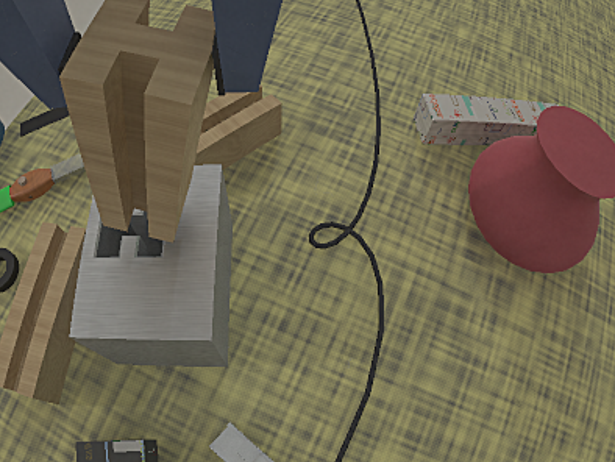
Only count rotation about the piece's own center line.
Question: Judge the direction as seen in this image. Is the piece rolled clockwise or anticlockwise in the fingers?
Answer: clockwise
